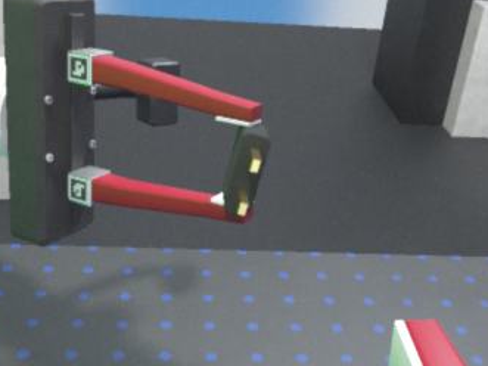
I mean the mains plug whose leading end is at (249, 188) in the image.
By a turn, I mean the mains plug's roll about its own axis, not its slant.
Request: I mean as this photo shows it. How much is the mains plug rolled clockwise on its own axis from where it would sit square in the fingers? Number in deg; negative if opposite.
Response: 11
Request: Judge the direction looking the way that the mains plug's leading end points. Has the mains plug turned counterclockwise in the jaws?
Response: yes
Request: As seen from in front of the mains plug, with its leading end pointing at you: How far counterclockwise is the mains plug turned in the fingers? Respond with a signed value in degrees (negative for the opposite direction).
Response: -11
